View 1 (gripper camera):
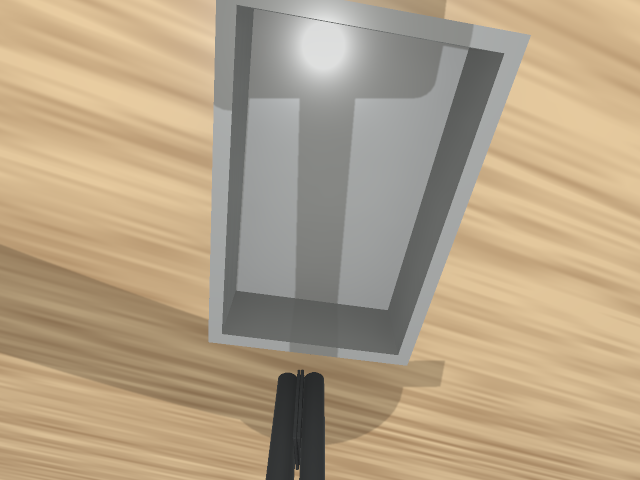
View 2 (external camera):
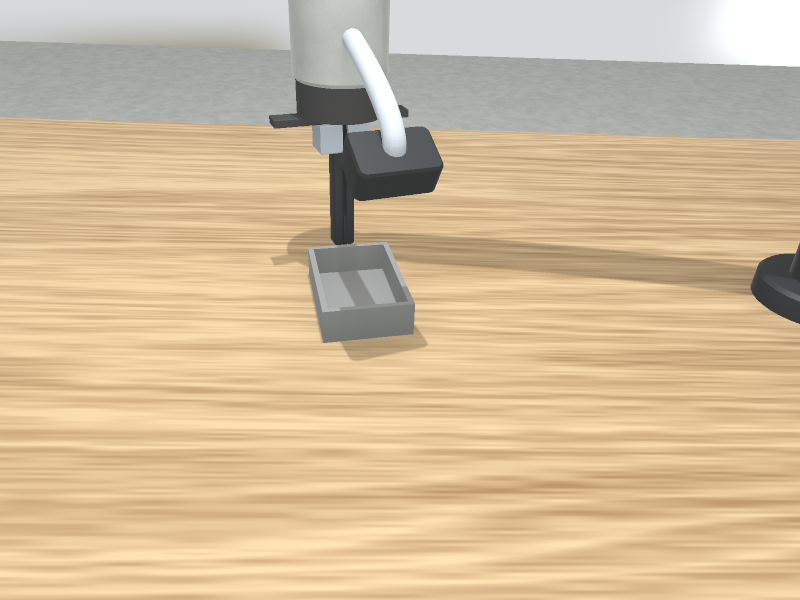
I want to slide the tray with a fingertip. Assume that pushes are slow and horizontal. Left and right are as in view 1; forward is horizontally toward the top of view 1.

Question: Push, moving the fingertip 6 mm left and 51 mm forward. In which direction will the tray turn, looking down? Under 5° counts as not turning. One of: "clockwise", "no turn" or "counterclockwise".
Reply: clockwise
